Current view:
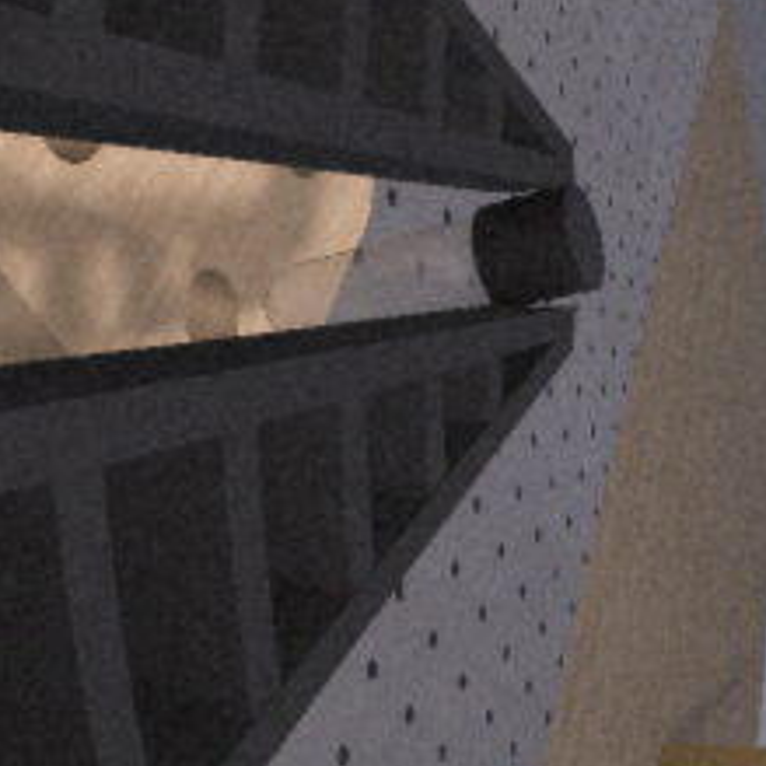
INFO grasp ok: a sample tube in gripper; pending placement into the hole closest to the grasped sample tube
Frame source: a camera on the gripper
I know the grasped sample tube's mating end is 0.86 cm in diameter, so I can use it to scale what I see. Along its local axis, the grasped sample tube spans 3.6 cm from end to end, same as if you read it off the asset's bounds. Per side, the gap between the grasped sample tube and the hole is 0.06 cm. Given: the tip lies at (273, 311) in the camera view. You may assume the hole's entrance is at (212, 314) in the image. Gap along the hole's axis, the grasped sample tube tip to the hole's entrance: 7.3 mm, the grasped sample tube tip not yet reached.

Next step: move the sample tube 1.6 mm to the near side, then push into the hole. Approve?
Not yet. Tilt the sample tube's rear end 9° toward the bottom of the picture, pivoting on its tip. Then make that move, and slide it straight in.
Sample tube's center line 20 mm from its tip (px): (431, 273)
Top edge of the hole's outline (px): (211, 268)
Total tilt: 9°
